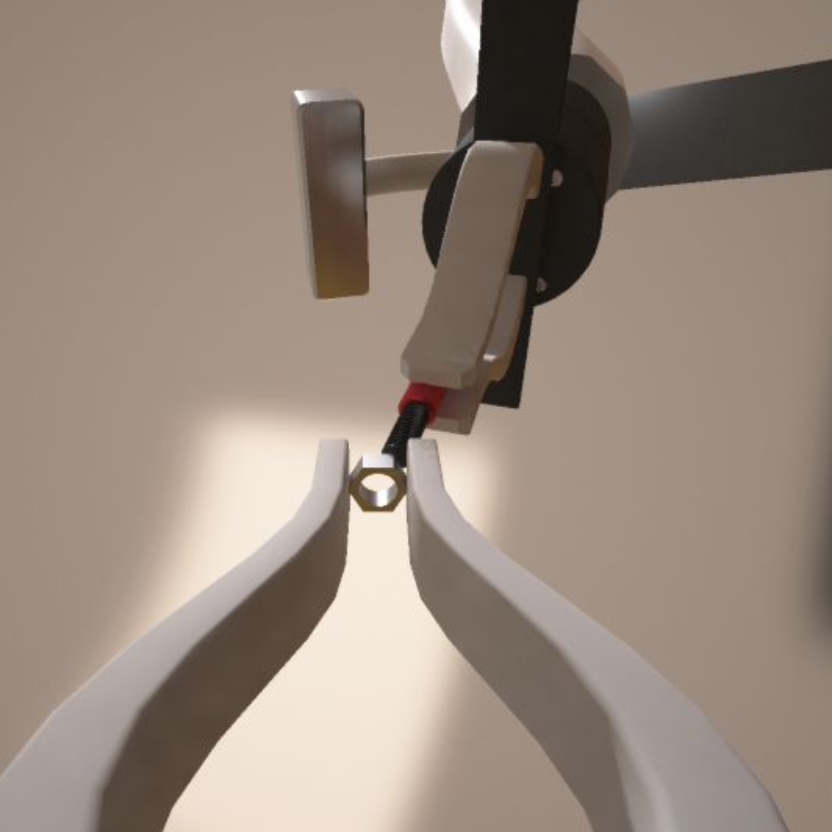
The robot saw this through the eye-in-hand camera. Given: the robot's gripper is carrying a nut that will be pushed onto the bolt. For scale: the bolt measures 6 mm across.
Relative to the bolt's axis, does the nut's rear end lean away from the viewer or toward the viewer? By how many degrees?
Toward, 16°

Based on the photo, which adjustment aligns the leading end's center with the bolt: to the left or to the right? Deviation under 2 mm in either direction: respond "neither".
neither

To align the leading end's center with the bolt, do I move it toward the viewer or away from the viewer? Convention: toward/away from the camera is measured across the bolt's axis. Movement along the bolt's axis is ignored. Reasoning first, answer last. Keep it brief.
Leading end at (378, 475), bolt at (395, 457)
Gap along the axis ≈ 2.5 mm
Pushed straight on, it lands at (382, 467)
Its miss has a component of 14.6 px away from the viewer
Scale that way ≈ 3.83 px/mm
Offset = 14.6 / 3.83 = 3.8 mm
Answer: Toward

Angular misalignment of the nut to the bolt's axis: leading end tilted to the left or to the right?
Left

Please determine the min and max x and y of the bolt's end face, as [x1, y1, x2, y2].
[381, 445, 410, 469]

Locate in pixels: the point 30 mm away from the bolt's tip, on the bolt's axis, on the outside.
(338, 578)

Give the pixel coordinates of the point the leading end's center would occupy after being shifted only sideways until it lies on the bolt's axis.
(391, 465)

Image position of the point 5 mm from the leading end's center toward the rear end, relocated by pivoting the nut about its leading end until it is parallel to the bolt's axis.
(369, 493)
